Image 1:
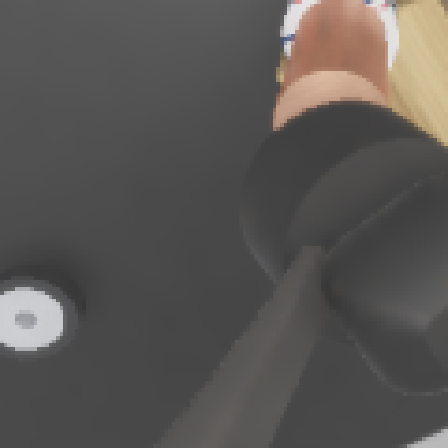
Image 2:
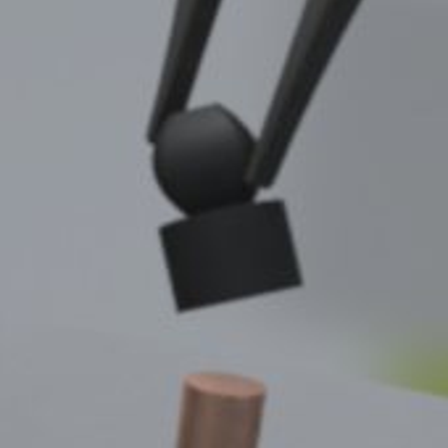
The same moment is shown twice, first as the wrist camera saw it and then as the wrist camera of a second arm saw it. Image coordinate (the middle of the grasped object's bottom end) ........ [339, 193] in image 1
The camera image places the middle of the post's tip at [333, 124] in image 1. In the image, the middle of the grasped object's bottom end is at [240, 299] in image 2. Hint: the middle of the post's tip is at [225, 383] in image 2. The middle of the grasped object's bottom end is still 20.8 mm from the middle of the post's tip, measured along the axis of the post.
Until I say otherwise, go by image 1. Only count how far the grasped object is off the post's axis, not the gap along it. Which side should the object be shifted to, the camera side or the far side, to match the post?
The camera side, 3.7 mm.

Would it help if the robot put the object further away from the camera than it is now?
No

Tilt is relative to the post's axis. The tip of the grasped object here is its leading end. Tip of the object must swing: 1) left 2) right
2

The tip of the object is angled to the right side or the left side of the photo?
It is angled to the left side.

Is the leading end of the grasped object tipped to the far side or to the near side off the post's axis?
Far side

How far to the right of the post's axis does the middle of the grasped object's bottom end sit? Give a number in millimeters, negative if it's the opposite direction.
2.0

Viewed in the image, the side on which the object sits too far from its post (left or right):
Right
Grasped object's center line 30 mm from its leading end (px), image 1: [417, 266]
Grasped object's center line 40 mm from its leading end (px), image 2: [204, 144]
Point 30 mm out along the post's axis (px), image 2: [241, 265]
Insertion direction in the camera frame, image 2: [-0.11, 0.94, 0.33]
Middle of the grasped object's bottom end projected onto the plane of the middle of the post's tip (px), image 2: [229, 379]
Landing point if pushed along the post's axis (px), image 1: [343, 143]

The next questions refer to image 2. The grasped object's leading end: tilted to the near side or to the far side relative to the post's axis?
Near side

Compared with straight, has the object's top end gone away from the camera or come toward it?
Away
